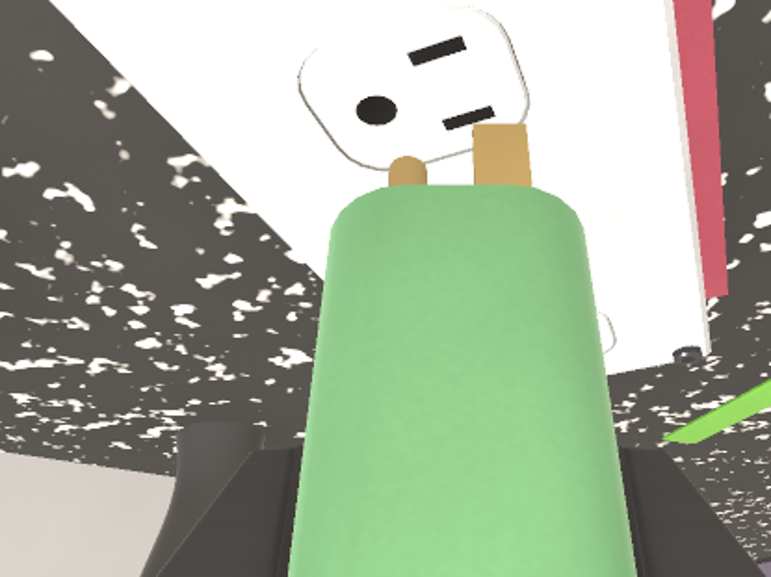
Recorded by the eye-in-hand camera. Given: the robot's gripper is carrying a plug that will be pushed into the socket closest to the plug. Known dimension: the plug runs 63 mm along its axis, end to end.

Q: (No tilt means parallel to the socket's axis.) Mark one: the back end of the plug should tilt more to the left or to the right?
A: right
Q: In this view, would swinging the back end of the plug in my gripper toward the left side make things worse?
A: Yes
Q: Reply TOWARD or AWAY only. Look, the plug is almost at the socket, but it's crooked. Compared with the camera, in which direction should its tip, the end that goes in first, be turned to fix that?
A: TOWARD
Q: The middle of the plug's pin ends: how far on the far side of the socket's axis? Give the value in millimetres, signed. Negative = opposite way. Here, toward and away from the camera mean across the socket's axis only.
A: -0.2
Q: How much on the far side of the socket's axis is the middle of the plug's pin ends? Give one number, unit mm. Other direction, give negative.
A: -0.2
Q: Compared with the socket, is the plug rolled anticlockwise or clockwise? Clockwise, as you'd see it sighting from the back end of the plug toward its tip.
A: Clockwise
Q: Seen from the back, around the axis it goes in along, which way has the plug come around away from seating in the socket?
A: Clockwise
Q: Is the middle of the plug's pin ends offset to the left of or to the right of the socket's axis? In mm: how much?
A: Right, 4.2 mm
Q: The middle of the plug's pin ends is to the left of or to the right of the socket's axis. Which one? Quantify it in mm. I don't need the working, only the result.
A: Right, 4.2 mm
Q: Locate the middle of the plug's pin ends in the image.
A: [455, 168]
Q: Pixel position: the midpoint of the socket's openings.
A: [417, 98]
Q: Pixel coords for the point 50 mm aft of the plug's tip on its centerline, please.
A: [459, 547]
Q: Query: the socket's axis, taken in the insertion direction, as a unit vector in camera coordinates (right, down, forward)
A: [-0.07, -0.89, 0.45]
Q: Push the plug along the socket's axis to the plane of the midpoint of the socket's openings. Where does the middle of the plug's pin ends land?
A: [448, 94]
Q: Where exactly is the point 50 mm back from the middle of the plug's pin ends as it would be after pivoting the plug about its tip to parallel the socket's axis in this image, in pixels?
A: [492, 575]
